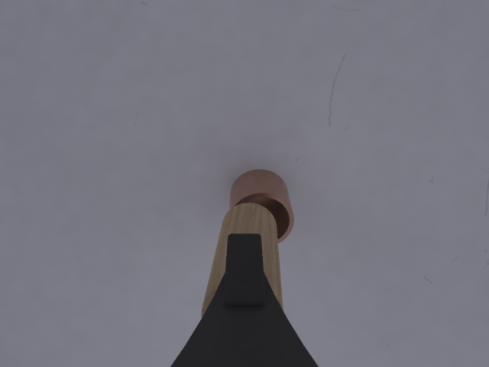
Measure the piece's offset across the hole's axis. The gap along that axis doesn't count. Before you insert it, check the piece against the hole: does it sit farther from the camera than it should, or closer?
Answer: Closer

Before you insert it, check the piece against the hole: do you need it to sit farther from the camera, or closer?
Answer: Farther

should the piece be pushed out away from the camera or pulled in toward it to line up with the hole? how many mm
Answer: pushed out away from the camera, 1.4 mm

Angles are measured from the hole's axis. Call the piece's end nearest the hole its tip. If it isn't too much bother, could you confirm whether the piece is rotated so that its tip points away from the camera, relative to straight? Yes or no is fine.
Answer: Yes

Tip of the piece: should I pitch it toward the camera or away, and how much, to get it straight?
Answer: Toward, 9°

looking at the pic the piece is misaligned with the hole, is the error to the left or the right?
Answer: to the left

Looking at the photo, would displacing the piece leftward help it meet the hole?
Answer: No

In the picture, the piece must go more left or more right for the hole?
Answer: More right
